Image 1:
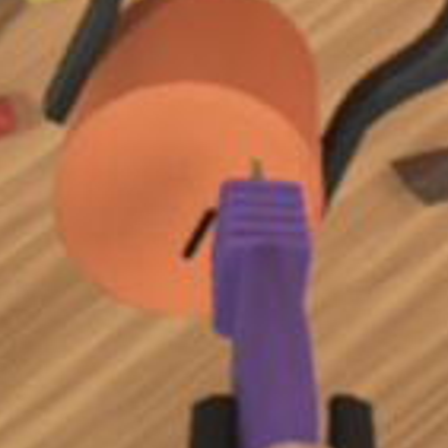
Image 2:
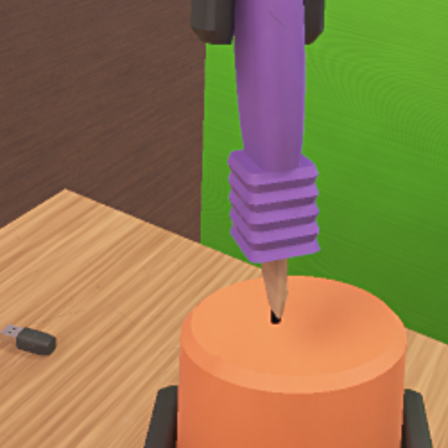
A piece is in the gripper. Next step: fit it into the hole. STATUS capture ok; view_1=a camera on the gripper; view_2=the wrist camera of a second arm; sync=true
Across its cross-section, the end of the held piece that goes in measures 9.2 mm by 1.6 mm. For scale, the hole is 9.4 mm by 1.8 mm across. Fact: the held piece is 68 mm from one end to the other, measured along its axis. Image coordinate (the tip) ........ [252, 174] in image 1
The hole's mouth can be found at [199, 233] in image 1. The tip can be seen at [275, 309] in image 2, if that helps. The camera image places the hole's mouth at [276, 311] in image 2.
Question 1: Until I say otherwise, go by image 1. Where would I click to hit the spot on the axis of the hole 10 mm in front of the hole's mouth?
[194, 281]

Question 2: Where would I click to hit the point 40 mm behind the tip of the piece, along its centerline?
[271, 404]

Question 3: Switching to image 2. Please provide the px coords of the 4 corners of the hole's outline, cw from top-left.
[271, 298], [281, 299], [280, 324], [269, 323]

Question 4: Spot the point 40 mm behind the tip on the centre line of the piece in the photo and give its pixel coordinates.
[267, 44]

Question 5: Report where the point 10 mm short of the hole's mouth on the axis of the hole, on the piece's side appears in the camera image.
[278, 255]

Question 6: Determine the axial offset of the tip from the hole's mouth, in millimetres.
8.5 mm

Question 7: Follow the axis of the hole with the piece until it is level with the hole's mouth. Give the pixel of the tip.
[273, 364]

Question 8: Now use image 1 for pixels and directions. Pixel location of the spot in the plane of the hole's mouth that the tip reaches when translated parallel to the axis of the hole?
[253, 137]

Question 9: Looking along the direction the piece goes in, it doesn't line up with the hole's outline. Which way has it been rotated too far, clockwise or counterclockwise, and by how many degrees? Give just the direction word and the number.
counterclockwise 19

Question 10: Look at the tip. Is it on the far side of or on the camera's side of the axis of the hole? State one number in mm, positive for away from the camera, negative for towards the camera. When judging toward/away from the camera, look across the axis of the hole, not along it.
-15.9

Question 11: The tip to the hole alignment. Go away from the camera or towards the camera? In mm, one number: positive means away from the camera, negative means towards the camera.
+15.9

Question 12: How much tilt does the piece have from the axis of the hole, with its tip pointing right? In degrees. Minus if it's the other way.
-4

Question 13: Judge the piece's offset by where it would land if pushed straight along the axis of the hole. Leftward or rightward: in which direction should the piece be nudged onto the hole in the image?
Leftward

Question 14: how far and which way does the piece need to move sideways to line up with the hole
6.5 mm left

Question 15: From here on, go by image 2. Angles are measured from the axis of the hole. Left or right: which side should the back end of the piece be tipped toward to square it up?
Right

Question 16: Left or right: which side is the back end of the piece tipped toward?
Left
